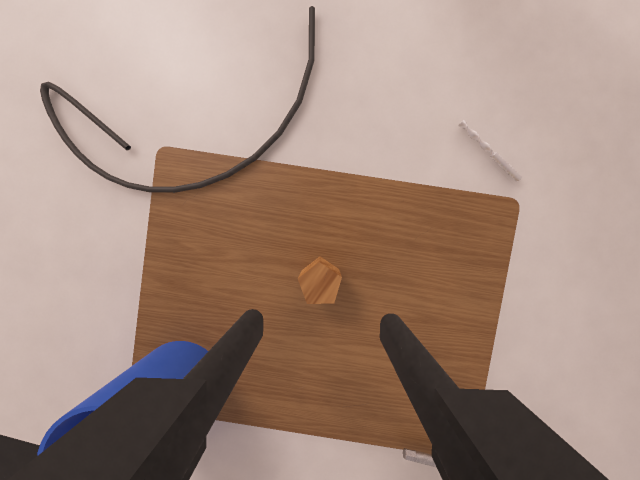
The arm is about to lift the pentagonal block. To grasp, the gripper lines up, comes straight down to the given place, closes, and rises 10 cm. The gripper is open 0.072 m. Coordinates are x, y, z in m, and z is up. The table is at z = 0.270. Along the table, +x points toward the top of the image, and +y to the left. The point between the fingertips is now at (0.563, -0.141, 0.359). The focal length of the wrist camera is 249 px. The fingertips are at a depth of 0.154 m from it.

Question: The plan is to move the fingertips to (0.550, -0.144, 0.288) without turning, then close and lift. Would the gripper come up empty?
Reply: Yes.

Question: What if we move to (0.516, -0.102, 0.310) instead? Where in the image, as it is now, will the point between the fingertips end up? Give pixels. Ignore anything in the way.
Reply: (274, 359)

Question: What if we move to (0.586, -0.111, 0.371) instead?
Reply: (267, 297)

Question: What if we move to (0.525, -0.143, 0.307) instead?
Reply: (323, 347)

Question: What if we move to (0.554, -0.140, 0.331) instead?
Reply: (319, 324)

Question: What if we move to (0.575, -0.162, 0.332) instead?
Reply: (349, 296)

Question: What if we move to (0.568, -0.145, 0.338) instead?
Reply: (327, 308)

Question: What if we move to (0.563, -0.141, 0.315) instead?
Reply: (321, 305)

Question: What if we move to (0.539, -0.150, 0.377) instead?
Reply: (337, 383)
